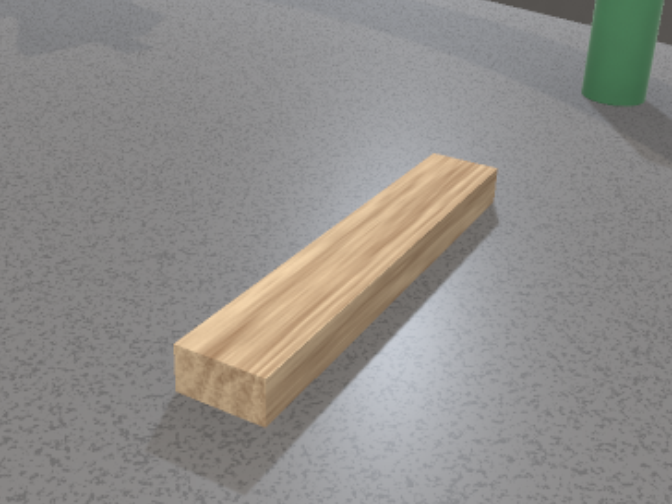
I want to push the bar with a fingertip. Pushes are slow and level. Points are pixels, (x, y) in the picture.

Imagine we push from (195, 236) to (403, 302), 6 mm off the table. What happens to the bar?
It slides, and turns counterclockwise by about 30° (seen from above).
